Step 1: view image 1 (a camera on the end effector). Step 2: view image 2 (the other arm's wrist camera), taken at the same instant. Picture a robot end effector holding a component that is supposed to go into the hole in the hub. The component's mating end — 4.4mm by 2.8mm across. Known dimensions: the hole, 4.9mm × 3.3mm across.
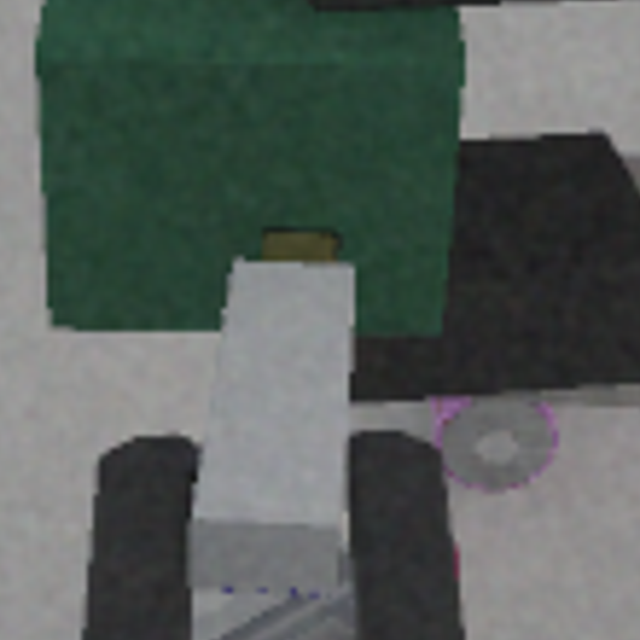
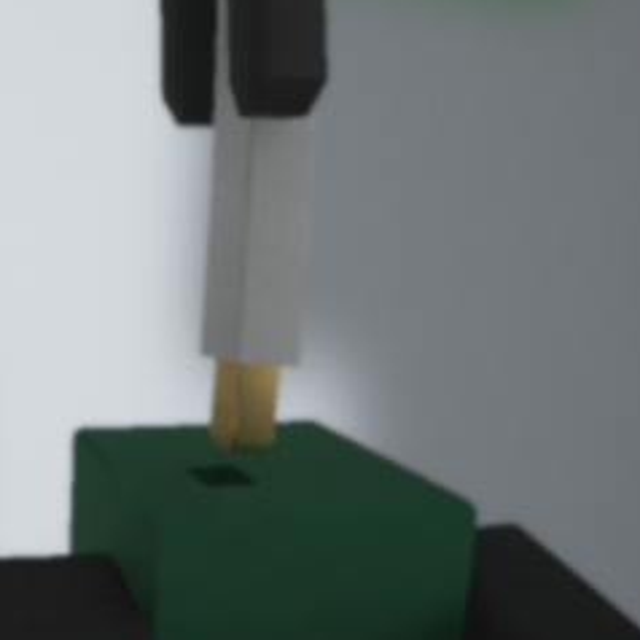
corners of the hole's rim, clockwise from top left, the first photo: (260, 229), (340, 230), (338, 276), (259, 275)
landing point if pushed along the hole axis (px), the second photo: (237, 473)
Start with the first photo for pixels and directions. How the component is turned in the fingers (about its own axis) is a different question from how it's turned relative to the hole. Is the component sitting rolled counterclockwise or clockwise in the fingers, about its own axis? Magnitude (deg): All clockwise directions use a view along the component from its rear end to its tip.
2 deg clockwise
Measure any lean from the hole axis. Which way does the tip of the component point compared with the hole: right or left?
Right
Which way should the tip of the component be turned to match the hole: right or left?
Left
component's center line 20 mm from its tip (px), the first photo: (278, 431)
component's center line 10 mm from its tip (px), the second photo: (253, 288)
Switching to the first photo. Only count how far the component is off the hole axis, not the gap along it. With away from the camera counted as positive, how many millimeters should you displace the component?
1 mm
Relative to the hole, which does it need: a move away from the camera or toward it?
away
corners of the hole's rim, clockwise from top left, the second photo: (183, 466), (232, 464), (258, 483), (206, 486)
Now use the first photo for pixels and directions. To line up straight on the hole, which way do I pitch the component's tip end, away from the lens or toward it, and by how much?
Toward the lens, 5°
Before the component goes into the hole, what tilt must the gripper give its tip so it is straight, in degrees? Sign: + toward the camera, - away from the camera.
+5°
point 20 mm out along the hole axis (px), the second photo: (229, 147)
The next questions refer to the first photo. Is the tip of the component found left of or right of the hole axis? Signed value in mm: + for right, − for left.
0
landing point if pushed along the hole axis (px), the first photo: (298, 236)
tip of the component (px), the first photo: (298, 249)
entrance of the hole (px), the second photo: (220, 474)
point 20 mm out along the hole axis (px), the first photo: (308, 457)
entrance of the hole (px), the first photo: (300, 253)
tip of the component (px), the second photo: (239, 450)
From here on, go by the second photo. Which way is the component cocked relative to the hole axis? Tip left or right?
left
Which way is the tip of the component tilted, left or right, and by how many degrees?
Left, 3 degrees
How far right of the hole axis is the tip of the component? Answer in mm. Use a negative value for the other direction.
1
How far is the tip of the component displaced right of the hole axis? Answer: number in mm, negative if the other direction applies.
1
